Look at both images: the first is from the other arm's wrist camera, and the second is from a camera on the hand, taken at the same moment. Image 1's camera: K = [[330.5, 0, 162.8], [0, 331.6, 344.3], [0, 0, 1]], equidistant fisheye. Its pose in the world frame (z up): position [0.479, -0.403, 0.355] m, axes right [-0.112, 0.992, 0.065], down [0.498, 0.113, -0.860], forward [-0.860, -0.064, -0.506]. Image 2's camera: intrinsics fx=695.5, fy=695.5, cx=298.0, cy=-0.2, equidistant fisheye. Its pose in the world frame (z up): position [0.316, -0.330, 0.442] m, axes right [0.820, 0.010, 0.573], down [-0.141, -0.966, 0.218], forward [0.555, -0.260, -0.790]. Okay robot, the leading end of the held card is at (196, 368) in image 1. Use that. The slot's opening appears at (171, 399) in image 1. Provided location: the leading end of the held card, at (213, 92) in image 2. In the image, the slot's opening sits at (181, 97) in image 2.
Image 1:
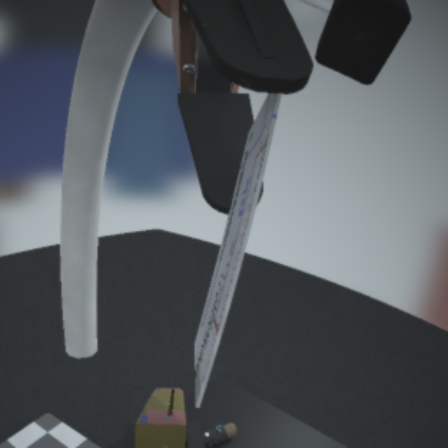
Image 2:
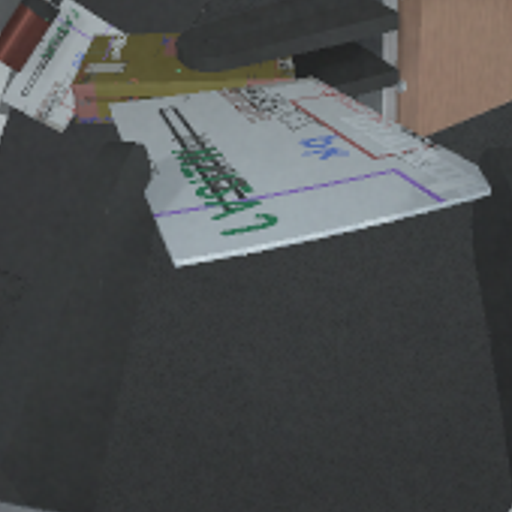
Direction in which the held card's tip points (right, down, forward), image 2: [-0.35, -0.10, 0.93]
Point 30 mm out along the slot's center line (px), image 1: (173, 312)
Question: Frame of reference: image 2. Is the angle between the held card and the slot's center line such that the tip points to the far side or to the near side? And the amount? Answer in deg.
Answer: Far side, 16°
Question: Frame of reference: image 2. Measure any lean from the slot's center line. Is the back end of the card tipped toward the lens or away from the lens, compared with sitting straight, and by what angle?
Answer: Toward the lens, 16°
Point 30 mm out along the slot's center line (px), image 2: (172, 157)
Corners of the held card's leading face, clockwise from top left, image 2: (114, 103), (307, 77), (307, 80), (114, 106)
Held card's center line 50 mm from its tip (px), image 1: (238, 211)
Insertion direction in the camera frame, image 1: [-0.02, 1.00, 0.00]
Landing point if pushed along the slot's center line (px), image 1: (195, 404)
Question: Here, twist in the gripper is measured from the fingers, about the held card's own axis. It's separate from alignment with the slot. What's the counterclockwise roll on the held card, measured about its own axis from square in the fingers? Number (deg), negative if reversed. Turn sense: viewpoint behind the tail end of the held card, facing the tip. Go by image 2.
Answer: 4
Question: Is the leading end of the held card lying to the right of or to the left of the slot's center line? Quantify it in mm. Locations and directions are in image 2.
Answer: Right, 8.5 mm
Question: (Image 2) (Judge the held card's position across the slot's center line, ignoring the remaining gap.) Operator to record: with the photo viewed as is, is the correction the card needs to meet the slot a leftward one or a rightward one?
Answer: Leftward
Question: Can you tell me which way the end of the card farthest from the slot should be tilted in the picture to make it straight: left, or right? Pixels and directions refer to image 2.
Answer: Left
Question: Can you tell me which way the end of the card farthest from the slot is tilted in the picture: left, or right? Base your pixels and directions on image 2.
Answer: Right
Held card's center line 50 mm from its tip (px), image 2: (278, 151)
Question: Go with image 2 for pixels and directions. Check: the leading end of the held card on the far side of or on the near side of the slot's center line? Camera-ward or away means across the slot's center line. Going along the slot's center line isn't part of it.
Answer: Near side
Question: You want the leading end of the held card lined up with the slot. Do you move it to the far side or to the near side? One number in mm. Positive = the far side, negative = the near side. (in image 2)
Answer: 9.1
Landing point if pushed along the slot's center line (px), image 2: (215, 72)
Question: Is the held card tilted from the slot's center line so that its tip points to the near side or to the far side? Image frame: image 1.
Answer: Far side
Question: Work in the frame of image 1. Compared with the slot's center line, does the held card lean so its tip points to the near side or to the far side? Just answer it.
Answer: Far side
